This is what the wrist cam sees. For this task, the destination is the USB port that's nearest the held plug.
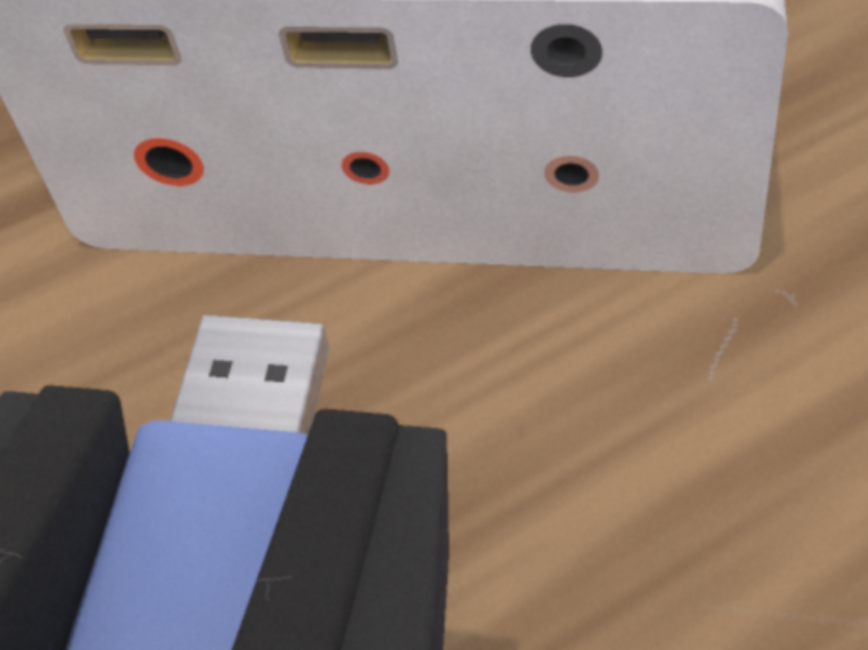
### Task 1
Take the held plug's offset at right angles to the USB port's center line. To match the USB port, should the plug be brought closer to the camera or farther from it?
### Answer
Farther
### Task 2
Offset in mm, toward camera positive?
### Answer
1 mm
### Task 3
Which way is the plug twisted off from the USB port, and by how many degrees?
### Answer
Clockwise, 3°
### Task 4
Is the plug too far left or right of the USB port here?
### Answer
right
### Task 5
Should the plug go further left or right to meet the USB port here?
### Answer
left
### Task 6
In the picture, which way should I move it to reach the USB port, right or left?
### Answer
left
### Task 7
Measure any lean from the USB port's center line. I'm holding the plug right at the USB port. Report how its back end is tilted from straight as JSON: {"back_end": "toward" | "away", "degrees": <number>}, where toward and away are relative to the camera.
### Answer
{"back_end": "away", "degrees": 3}
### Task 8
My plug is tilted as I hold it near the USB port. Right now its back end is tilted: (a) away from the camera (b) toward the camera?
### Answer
a
